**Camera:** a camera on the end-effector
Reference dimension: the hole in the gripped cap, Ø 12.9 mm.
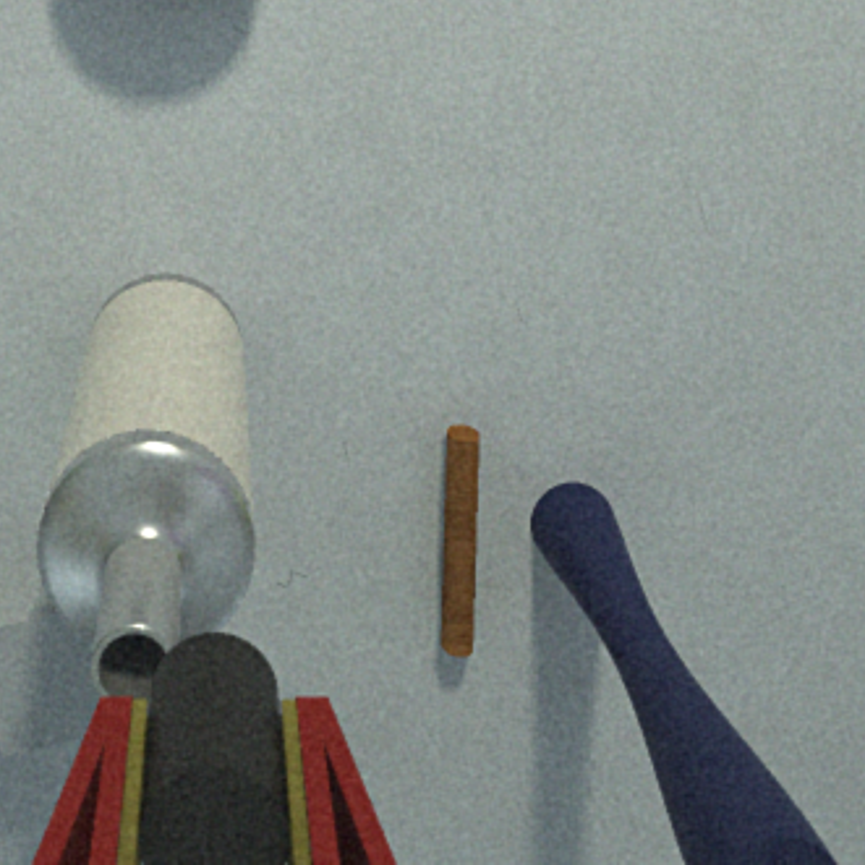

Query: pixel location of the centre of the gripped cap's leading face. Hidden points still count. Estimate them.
[214, 694]
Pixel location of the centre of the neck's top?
[134, 669]
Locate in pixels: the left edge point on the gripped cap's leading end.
[150, 691]
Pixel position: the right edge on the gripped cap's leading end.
[278, 697]
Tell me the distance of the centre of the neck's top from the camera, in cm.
17.0 cm
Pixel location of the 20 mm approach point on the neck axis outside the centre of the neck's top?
[119, 811]
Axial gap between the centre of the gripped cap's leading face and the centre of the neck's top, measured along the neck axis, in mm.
10.1 mm
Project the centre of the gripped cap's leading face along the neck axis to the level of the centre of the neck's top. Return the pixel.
[214, 631]
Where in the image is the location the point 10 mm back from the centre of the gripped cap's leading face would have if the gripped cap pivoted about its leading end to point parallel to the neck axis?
[214, 767]
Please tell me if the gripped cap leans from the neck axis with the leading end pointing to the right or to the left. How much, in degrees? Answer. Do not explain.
0°
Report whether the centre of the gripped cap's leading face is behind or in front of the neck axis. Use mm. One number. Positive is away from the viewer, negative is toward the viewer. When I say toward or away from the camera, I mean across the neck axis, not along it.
-5.4
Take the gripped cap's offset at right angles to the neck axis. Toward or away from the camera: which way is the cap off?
Toward the camera
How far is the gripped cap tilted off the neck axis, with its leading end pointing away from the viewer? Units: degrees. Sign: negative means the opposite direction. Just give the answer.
0
